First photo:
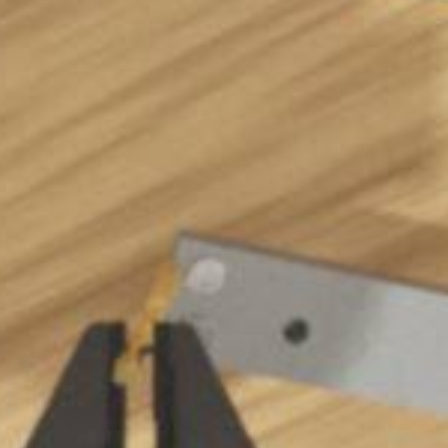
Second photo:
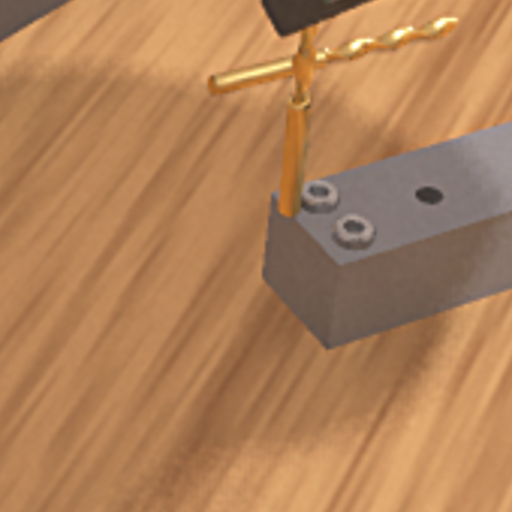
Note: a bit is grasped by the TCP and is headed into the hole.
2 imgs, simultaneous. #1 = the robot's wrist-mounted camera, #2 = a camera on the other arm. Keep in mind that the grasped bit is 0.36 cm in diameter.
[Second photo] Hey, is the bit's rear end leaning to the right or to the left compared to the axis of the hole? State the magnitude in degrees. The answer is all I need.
left, 1°

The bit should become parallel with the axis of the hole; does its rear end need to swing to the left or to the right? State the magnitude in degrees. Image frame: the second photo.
right, 1°

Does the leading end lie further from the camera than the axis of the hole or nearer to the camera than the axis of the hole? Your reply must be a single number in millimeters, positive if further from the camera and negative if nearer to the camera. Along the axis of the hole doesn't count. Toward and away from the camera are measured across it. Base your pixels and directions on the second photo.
-9

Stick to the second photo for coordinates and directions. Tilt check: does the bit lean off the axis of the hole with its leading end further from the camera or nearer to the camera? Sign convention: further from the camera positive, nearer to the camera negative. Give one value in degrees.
9

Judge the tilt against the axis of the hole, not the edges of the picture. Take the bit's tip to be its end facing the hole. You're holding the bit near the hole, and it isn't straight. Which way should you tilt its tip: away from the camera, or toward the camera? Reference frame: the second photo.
toward

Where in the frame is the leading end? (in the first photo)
(174, 270)

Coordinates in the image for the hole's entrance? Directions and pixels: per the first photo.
(296, 331)

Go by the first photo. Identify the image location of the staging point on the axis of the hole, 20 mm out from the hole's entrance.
(317, 359)

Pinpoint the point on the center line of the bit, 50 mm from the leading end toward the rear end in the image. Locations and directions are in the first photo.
(129, 373)

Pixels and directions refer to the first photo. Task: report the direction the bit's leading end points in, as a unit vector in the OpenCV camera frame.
[0.14, -0.35, 0.93]

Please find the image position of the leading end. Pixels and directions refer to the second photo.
(289, 209)

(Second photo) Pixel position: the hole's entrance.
(429, 195)

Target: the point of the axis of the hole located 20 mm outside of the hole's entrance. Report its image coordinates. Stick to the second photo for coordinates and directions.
(448, 88)

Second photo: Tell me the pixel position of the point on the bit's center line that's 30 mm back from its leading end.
(303, 63)

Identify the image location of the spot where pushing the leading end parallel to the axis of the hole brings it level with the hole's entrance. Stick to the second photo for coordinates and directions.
(289, 211)

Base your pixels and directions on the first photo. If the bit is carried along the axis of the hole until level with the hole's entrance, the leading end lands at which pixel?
(174, 269)

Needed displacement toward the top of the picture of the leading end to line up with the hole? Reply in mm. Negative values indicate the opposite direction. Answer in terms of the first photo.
-10
